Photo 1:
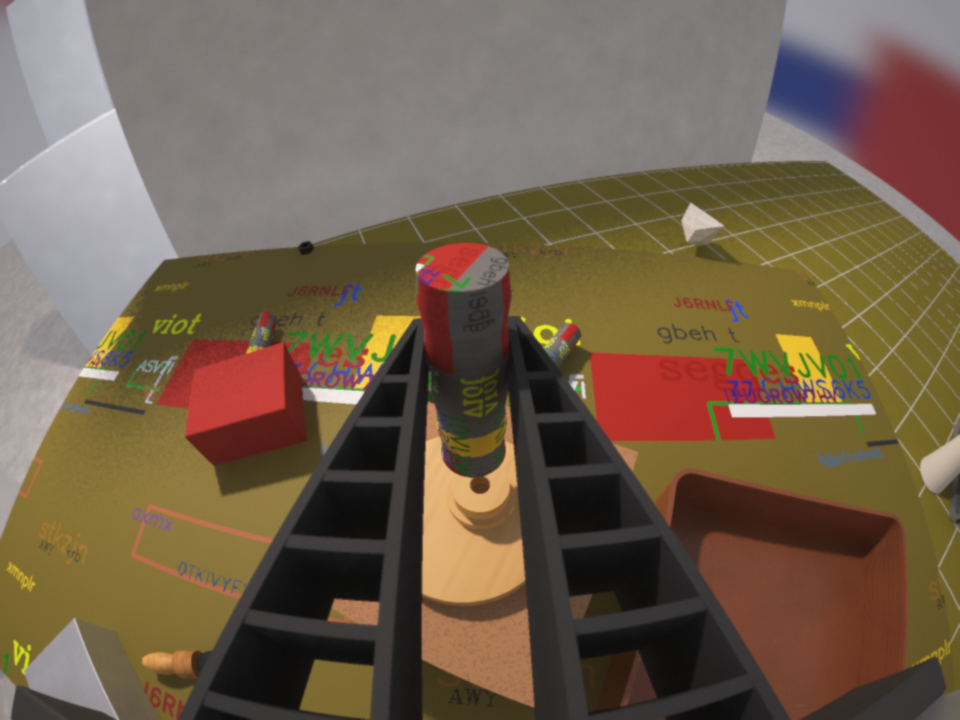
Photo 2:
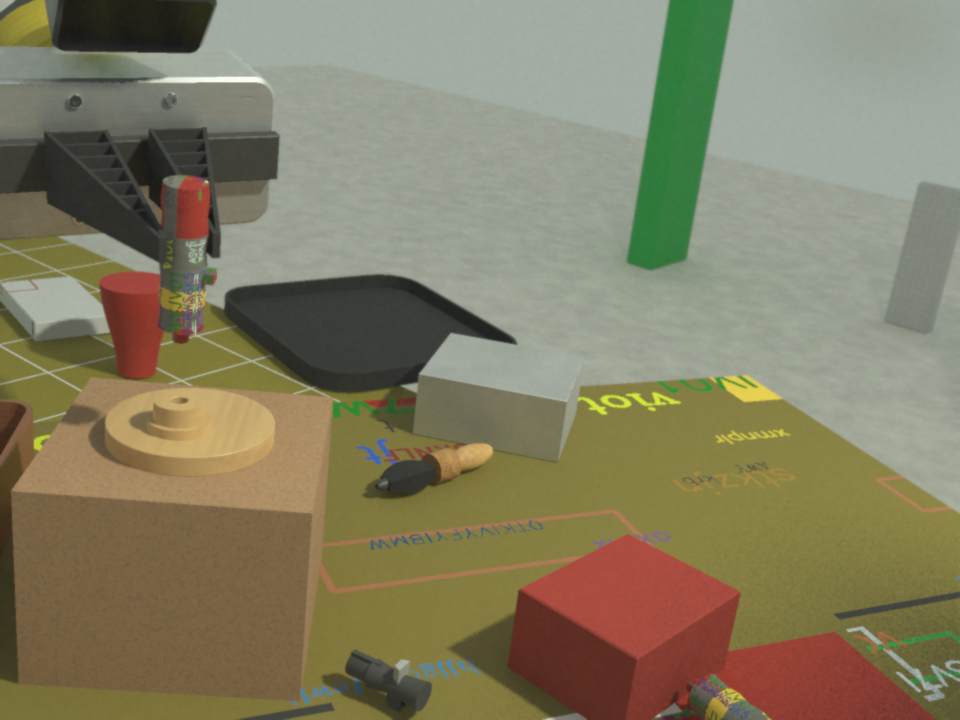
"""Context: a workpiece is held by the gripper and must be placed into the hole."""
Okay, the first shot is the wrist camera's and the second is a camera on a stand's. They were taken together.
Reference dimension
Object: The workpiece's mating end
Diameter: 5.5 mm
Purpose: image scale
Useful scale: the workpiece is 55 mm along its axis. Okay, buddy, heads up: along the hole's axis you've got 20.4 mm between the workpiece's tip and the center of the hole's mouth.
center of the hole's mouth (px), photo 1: [480, 484]
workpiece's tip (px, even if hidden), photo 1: [474, 462]
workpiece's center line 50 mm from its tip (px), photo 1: [463, 292]
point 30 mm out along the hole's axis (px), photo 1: [476, 431]
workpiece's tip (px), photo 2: [180, 340]
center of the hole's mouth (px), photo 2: [179, 400]
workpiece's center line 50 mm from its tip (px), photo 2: [185, 197]
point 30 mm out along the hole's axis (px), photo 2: [181, 316]
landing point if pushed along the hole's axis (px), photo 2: [179, 396]
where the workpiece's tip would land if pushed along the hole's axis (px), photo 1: [477, 494]
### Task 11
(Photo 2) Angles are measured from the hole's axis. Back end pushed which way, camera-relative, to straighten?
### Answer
Away from the camera.
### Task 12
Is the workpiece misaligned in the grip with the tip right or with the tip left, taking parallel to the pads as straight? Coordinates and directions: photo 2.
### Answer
left
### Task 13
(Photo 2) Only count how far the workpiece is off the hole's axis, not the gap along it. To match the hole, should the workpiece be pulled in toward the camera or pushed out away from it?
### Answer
Pulled in
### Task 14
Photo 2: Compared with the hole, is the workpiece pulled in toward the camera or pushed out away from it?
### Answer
Pushed out
